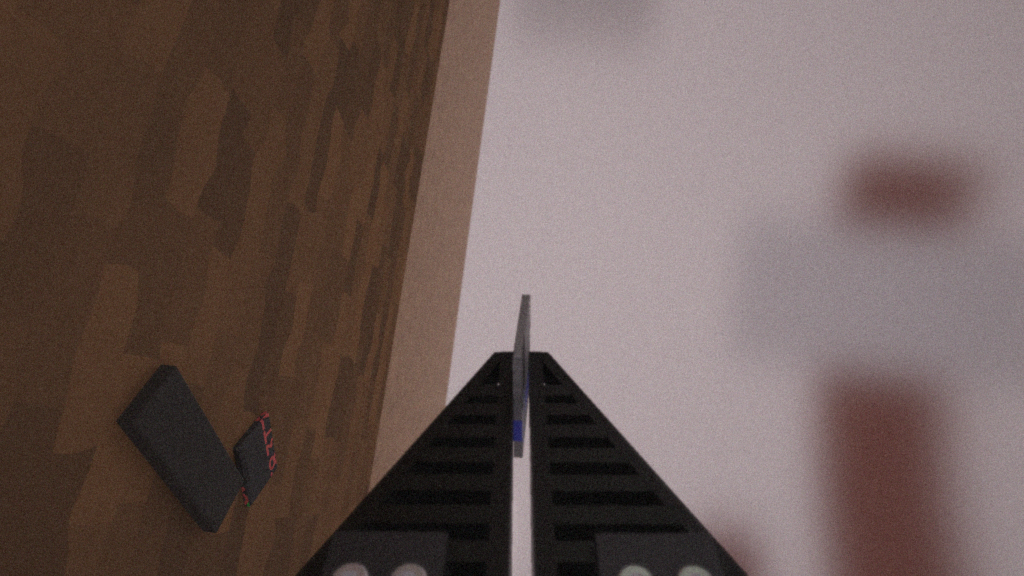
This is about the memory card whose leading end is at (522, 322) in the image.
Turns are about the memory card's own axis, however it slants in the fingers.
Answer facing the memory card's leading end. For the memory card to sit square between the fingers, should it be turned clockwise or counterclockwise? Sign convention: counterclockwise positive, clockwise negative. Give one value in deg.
5

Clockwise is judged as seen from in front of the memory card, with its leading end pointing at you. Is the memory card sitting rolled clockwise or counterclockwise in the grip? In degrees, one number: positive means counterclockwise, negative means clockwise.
-5
